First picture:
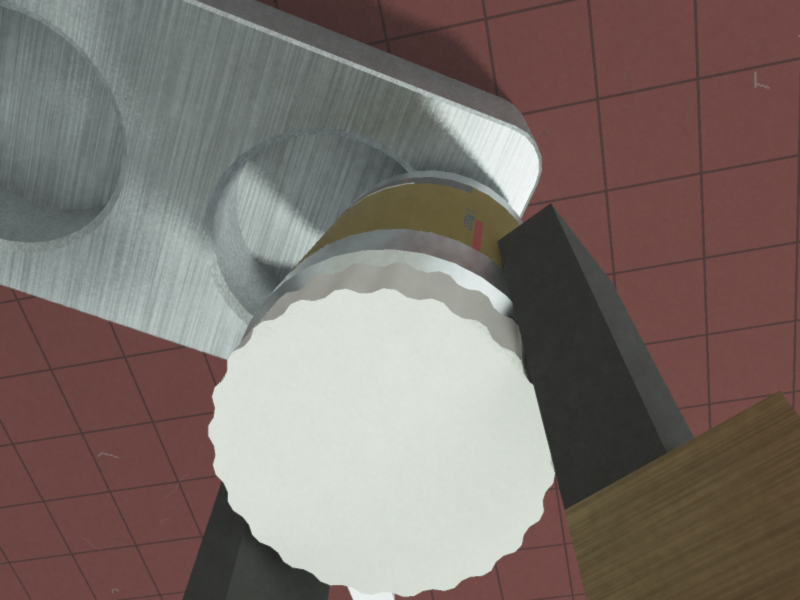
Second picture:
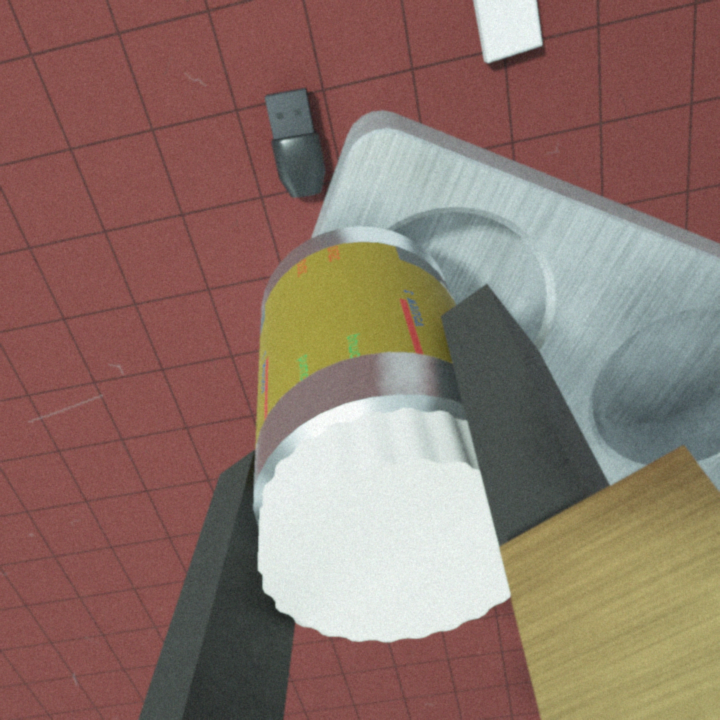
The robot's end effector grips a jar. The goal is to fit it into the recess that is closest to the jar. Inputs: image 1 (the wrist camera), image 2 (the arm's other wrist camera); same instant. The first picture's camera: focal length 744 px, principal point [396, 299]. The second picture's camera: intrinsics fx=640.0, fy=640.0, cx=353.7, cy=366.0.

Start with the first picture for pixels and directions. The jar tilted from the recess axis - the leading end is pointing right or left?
Right
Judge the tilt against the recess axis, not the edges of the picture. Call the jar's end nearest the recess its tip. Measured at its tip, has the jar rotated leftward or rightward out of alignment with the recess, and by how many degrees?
Rightward, 6°
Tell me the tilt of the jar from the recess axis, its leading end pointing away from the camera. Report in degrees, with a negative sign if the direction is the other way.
6
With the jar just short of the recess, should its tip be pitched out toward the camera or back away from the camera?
Out toward the camera
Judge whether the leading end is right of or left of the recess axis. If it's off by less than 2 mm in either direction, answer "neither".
Right
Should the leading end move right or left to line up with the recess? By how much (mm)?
27 mm left
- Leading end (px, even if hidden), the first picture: [430, 274]
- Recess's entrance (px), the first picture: [325, 250]
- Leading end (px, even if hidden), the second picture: [355, 310]
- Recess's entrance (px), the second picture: [447, 312]
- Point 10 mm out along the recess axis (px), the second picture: [452, 328]
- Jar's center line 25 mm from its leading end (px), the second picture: [365, 362]
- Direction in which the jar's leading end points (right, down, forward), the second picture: [-0.09, -0.59, 0.80]
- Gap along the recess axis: 6 mm
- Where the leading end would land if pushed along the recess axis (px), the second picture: [355, 302]
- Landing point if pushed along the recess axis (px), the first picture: [430, 264]
